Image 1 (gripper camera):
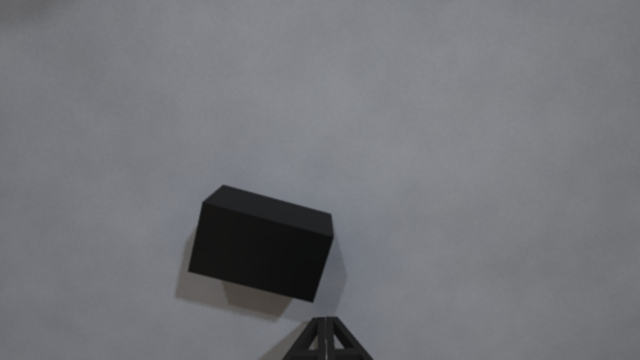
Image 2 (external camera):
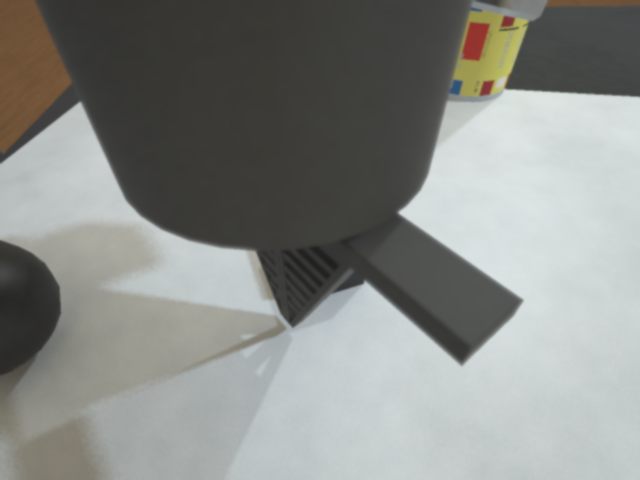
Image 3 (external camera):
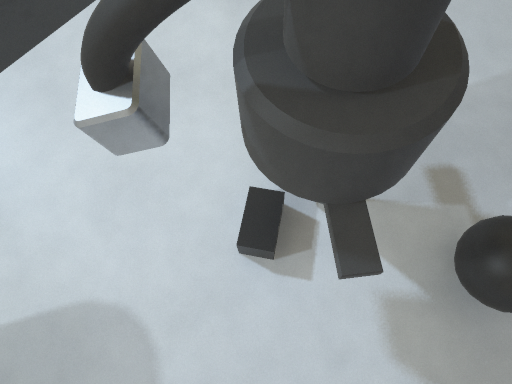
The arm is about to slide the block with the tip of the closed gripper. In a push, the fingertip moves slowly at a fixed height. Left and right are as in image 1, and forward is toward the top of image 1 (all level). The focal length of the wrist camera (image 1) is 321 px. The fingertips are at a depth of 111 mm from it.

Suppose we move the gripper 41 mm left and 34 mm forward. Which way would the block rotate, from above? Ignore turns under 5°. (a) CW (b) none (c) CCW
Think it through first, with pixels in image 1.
The push goes from (325, 323) to (196, 232).
In image 1, it goes mostly left.
The center of mass is at (265, 240). Projected to the push's height, it's at (267, 234).
The push's line passes below the center of mass.
Pushing left, below the center of mass, turns it clockwise.
Answer: a
